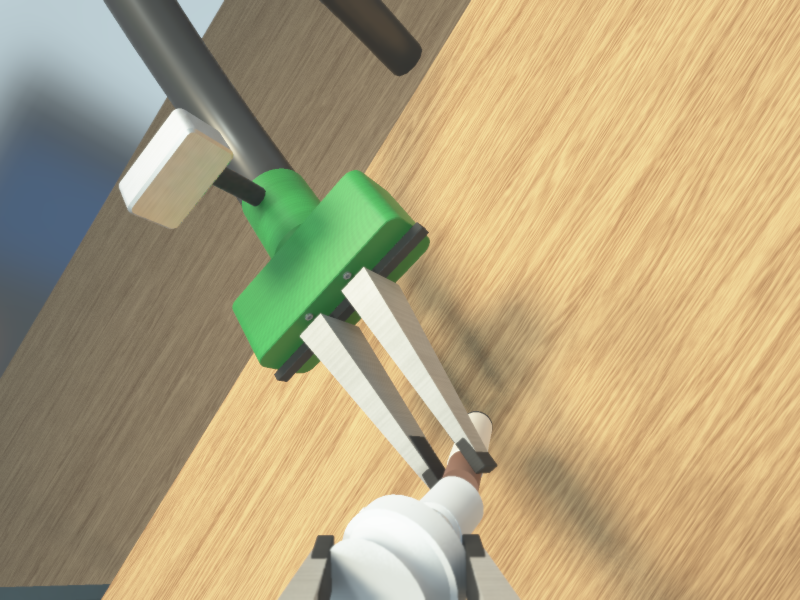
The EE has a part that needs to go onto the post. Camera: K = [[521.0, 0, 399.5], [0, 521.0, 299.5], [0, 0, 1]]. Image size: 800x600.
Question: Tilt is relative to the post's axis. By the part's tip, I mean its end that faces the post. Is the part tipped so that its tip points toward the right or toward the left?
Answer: Its tip points toward the right.
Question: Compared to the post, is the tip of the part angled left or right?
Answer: Right.
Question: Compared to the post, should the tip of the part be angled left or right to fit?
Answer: Left.
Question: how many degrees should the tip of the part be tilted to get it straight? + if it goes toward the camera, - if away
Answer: -9.4°
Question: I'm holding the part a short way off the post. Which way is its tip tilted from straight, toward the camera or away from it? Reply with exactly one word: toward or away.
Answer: toward
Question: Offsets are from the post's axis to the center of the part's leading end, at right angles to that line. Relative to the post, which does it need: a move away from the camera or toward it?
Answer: away
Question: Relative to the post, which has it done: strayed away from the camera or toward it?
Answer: toward
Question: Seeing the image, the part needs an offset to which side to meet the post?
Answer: The left
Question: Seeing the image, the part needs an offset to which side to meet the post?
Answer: The left
